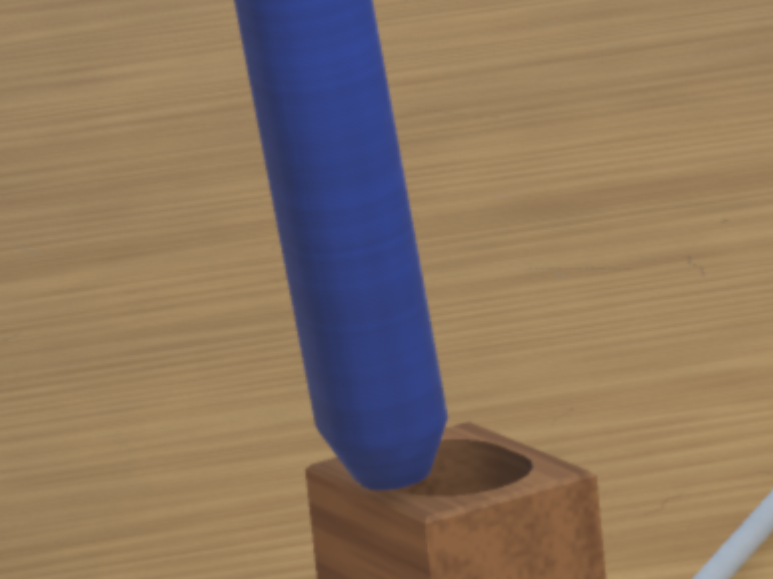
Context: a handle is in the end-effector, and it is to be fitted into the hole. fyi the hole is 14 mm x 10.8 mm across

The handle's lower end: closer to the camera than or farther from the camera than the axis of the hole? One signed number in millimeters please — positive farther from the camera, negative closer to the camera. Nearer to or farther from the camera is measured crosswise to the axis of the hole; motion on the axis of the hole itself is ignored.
-4
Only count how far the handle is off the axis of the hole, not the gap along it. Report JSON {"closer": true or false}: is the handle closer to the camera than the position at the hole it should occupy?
{"closer": true}
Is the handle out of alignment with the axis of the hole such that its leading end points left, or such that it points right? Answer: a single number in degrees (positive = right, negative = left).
4
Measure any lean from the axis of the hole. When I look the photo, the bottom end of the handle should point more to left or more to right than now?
left
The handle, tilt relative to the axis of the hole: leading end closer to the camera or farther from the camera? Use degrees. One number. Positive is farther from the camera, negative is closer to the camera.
3
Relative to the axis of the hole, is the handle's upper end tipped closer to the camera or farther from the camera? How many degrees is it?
closer, 3°
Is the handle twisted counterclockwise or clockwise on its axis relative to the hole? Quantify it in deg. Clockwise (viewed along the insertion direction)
clockwise, 11°
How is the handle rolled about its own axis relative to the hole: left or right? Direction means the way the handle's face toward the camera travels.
left
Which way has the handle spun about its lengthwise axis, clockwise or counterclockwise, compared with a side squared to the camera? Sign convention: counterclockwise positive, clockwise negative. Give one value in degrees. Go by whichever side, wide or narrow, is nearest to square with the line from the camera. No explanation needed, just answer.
15
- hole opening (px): (448, 467)
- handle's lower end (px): (390, 472)
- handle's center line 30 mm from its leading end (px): (317, 80)
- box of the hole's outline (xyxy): [365, 439, 532, 496]
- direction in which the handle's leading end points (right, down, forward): [0.18, 0.94, 0.30]
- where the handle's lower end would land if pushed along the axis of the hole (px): (392, 492)
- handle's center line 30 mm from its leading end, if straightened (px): (349, 71)
